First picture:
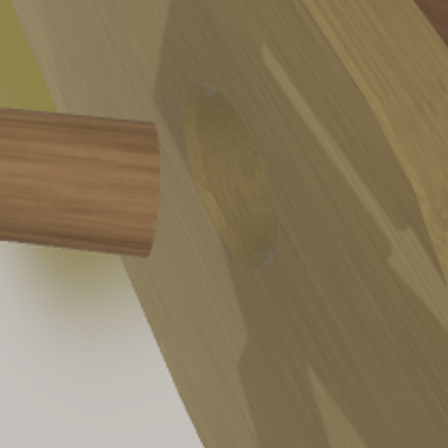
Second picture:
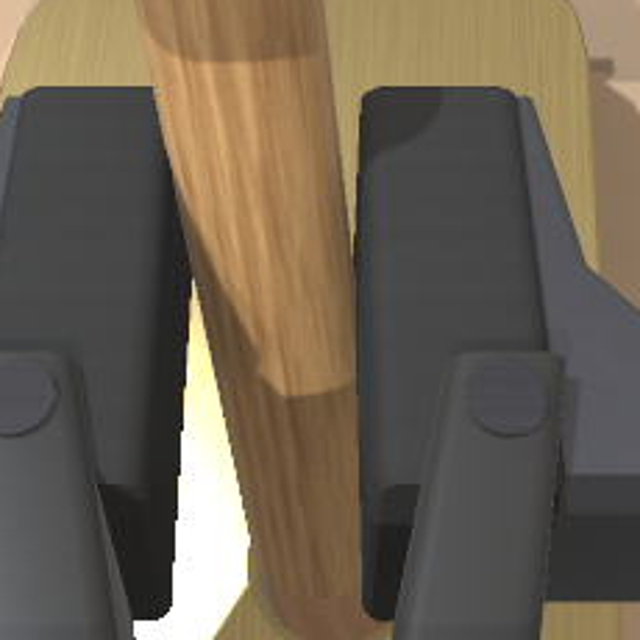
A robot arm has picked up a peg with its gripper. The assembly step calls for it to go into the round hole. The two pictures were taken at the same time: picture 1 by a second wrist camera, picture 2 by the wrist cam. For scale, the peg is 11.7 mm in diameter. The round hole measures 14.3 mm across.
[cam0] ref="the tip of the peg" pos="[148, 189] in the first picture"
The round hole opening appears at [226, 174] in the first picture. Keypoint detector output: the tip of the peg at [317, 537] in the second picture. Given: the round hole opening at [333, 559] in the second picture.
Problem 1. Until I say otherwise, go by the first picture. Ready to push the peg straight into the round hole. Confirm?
Not yet. Swing the peg's rear end 20° toward the bottom of the picture and 8° to the near side, pivoting on its leading end. Then guide it straight in.

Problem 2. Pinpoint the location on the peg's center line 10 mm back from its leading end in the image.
[29, 176]

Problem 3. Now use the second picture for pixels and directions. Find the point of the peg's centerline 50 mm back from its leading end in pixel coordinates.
[246, 101]

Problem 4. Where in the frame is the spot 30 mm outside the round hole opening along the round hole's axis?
[283, 480]

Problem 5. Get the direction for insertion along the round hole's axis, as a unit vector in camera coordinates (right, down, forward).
[0.14, 0.52, 0.85]

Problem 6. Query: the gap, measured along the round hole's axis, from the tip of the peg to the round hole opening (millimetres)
6.6 mm

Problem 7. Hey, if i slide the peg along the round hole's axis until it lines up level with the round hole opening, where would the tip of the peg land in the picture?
[327, 552]

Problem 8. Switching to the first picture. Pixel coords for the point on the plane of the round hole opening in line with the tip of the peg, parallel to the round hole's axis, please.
[221, 171]
